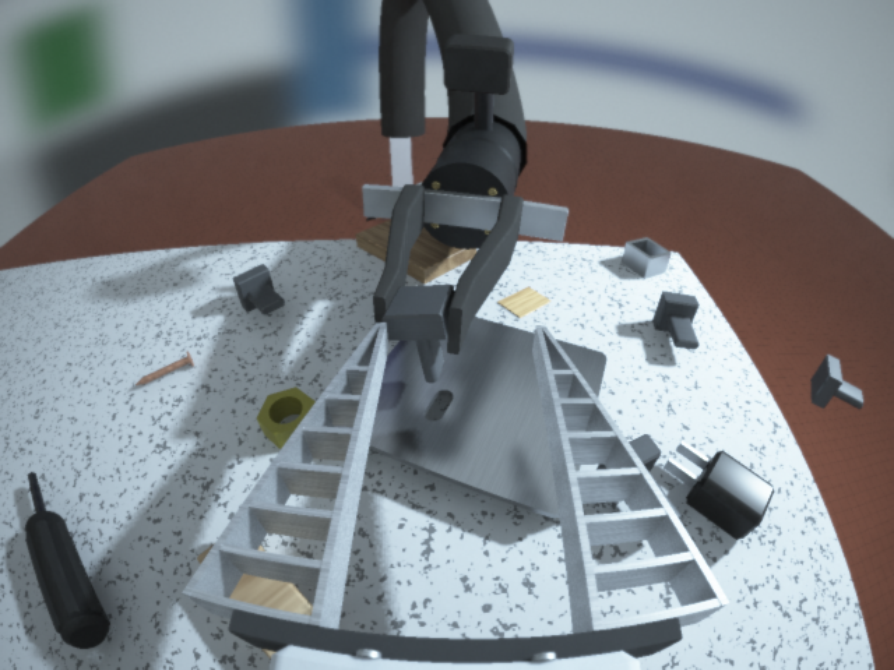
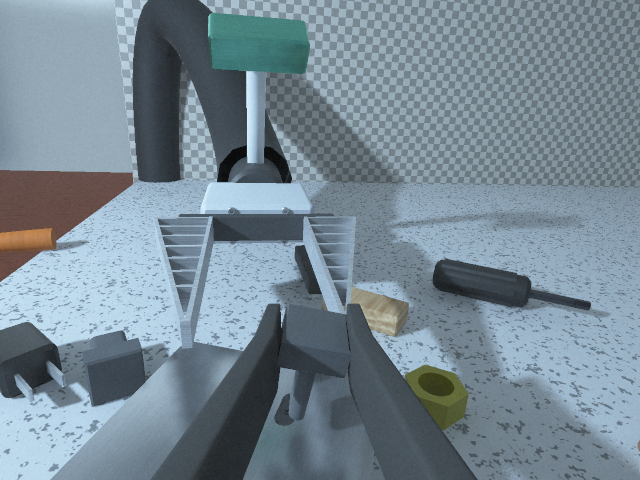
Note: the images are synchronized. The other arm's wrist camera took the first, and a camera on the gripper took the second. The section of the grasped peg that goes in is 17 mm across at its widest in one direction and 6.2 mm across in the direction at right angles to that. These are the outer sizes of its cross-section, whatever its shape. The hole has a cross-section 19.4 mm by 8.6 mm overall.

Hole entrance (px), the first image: [439, 405]
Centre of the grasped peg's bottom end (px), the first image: [435, 371]
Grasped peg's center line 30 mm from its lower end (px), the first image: [422, 315]
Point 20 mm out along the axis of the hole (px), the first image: [438, 373]
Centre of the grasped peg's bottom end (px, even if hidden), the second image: [296, 404]
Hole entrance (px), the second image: [288, 408]
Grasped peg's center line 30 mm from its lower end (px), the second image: [312, 343]
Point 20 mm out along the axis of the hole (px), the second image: [289, 369]
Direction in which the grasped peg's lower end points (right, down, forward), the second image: [-0.21, 0.90, 0.37]
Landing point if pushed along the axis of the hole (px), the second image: [296, 426]
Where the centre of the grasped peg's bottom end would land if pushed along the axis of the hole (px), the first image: [435, 388]

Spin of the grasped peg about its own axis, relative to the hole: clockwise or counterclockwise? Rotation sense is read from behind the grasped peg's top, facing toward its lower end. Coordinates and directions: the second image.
Counterclockwise

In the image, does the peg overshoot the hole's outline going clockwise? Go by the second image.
No.

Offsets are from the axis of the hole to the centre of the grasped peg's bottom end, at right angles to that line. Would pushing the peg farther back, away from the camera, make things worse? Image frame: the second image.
No

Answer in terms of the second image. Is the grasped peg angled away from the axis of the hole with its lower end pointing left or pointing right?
Left

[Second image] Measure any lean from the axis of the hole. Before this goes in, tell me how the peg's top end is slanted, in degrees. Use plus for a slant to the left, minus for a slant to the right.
-9.5°

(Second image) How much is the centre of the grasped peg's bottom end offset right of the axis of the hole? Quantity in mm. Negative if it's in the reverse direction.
3.4

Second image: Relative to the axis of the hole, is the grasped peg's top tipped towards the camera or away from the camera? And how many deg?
Towards, 3.2°

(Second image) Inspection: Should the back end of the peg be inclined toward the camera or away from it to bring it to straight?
The back end should be inclined 3.2° away from the camera.
